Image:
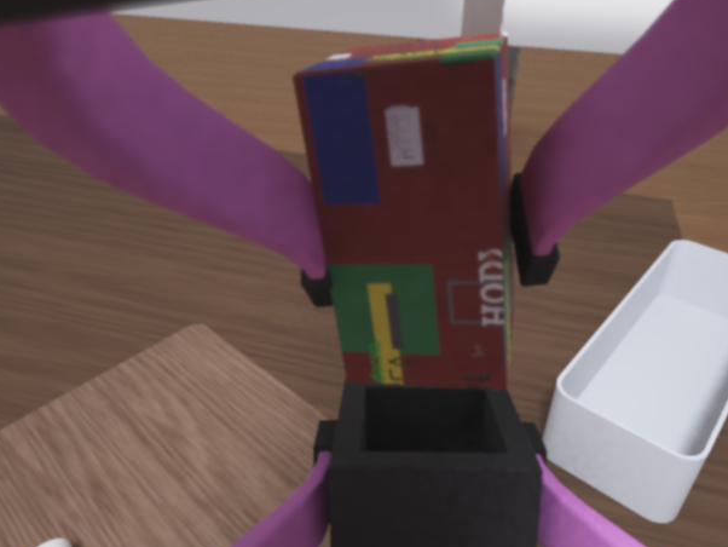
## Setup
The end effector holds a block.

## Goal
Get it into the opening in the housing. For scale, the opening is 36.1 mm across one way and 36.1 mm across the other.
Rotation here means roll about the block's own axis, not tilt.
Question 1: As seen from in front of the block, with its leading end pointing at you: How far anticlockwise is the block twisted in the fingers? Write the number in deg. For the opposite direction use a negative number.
14
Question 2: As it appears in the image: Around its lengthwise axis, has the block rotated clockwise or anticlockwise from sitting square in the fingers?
clockwise
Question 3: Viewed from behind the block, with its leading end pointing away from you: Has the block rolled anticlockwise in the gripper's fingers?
no
